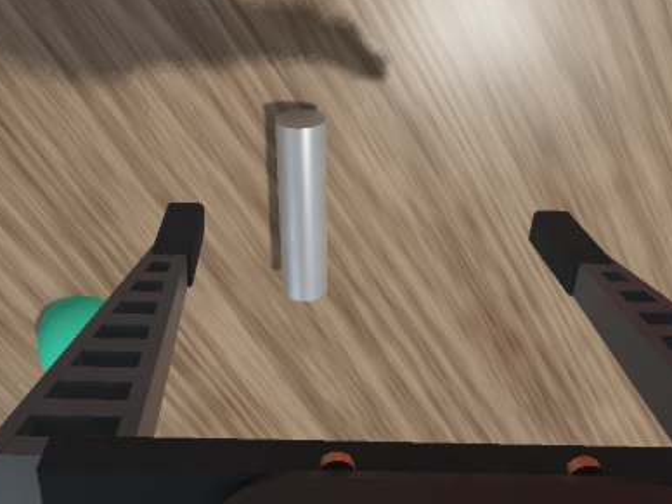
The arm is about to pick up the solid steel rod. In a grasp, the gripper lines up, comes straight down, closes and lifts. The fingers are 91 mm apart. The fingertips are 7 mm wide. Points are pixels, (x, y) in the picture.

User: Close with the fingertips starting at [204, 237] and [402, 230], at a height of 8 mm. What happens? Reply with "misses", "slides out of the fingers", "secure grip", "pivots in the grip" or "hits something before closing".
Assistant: secure grip
